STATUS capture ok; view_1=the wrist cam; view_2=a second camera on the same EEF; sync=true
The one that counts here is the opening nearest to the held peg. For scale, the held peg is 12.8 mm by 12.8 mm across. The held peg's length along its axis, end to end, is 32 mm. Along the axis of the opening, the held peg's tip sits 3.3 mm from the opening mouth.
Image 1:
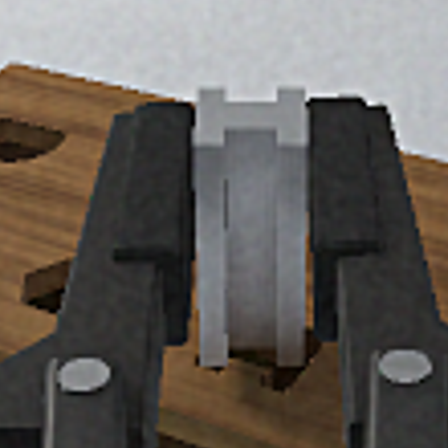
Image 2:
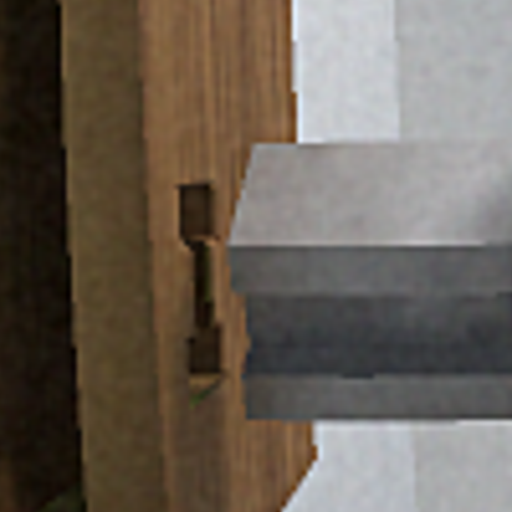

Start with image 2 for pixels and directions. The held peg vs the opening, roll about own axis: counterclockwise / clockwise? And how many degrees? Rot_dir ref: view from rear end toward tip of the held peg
counterclockwise, 28°

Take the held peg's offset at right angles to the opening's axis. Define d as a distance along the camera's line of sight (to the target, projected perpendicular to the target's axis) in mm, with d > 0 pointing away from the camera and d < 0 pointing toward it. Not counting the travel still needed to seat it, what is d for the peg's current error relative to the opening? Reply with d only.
-1.6

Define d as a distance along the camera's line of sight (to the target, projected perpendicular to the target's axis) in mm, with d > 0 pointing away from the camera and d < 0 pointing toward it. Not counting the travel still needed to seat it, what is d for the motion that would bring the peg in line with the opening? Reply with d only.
1.6

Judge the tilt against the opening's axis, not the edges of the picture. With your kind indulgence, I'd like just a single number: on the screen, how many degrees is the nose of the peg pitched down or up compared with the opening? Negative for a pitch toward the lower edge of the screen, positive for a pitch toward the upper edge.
+2°

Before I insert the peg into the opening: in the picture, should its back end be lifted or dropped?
Lifted
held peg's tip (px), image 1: [252, 333]
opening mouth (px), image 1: [263, 348]
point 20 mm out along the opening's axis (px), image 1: [257, 219]
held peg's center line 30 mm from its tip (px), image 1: [251, 132]
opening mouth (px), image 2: [203, 288]
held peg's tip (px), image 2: [250, 279]
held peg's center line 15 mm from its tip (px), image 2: [489, 277]
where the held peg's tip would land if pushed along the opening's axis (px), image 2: [198, 280]
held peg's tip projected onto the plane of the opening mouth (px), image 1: [253, 353]
